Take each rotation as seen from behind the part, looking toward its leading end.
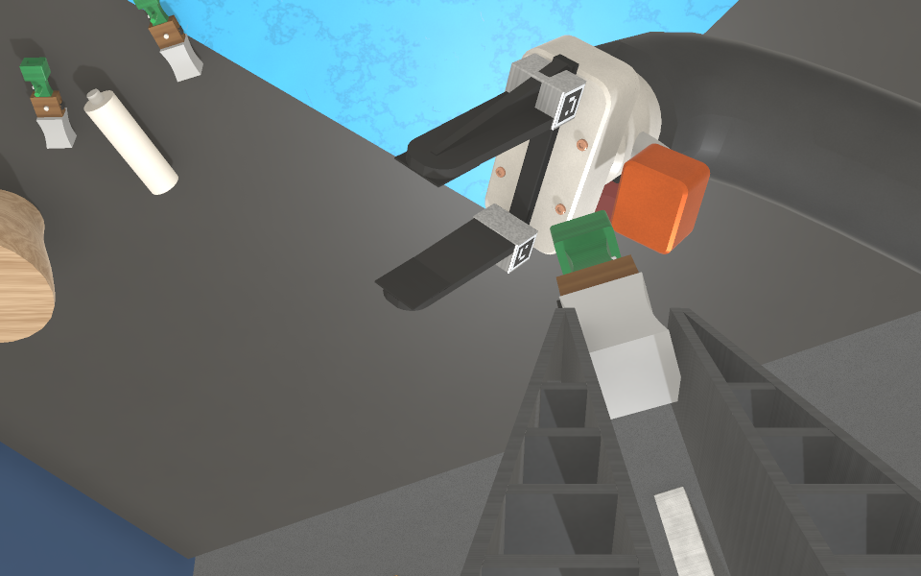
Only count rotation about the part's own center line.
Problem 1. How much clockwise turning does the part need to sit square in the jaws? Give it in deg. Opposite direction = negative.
19

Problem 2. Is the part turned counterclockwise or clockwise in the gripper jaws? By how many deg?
Counterclockwise, 19 degrees
